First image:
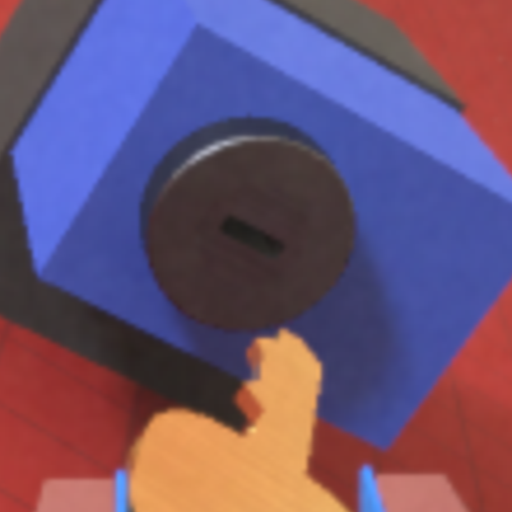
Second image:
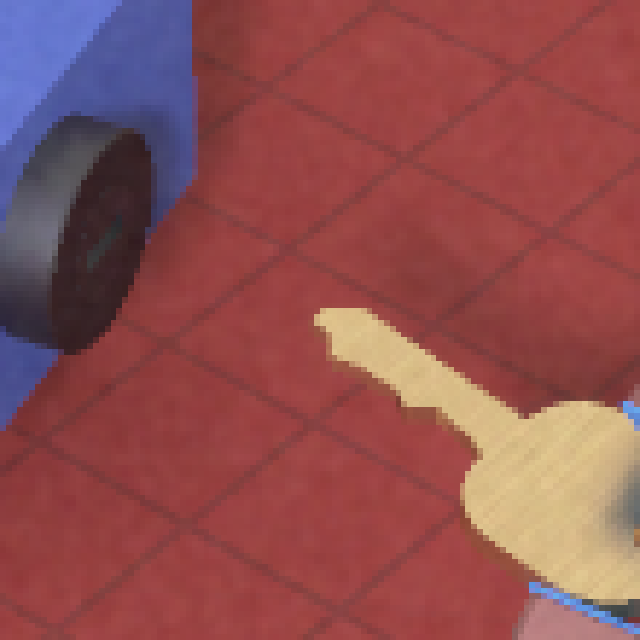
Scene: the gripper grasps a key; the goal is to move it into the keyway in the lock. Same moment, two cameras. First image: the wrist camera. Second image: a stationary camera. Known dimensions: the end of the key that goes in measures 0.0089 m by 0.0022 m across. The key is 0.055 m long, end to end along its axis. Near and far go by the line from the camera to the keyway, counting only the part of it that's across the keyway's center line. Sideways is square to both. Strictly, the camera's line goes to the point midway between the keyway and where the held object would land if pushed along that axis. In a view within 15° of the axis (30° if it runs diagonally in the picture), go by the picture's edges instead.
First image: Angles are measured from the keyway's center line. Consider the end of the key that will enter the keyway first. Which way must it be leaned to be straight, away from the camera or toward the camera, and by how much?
Toward the camera, 8°
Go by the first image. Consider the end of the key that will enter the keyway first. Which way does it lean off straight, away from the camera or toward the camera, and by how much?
Away from the camera, 8°
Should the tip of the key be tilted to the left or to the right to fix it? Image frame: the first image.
The tip should be tilted to the left.
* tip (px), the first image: (286, 341)
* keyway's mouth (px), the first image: (252, 237)
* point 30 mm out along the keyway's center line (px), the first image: (302, 344)
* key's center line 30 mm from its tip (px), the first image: (260, 474)
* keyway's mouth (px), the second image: (103, 243)
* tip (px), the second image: (317, 320)
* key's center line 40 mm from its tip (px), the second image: (582, 502)
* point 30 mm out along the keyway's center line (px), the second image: (332, 310)
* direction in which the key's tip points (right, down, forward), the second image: [-0.75, -0.52, 0.40]
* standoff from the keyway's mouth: 0.029 m
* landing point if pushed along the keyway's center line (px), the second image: (99, 255)
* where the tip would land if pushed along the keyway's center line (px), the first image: (240, 239)
